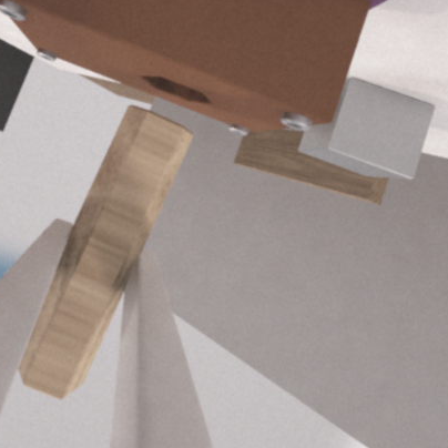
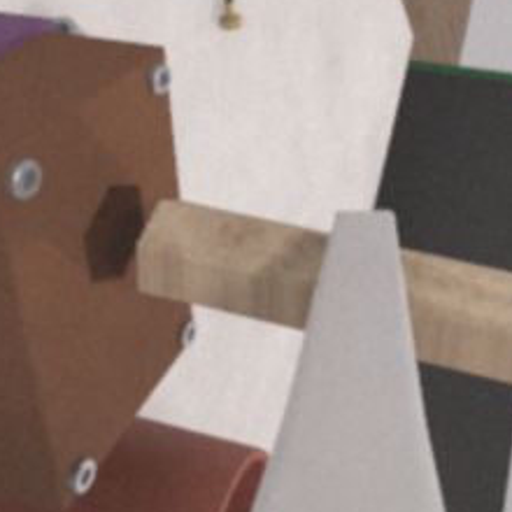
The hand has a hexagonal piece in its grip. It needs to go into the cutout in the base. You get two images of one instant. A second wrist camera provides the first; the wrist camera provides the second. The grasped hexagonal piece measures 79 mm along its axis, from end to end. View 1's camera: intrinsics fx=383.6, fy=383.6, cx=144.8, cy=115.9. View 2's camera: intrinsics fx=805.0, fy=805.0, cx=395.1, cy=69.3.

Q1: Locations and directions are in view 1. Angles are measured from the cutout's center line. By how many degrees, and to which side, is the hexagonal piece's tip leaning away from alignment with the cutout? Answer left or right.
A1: 3.7 degrees, right
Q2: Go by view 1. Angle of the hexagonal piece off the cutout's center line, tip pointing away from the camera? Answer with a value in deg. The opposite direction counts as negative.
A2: -1.5
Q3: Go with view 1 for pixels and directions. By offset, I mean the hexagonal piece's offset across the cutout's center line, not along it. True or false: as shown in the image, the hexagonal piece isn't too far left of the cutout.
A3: False
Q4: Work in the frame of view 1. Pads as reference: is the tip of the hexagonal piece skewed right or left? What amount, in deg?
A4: 3.5° right
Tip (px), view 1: [162, 118]
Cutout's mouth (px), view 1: [176, 90]
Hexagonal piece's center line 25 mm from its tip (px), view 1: [126, 196]
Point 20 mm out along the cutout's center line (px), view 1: [152, 153]
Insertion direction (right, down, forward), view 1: [0.35, -0.93, 0.10]
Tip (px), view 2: [158, 243]
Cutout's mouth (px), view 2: [117, 232]
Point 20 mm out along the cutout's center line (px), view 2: [202, 249]
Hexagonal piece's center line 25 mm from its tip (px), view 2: [269, 269]
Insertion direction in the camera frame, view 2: [-0.96, -0.13, 0.24]
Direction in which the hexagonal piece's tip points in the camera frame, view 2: [-0.97, -0.17, 0.19]
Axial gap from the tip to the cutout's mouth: 9.3 mm
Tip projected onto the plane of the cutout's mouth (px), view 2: [119, 235]
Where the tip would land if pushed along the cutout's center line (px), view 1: [173, 89]
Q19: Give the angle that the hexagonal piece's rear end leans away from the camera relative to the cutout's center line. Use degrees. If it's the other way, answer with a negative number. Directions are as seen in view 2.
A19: 3.7
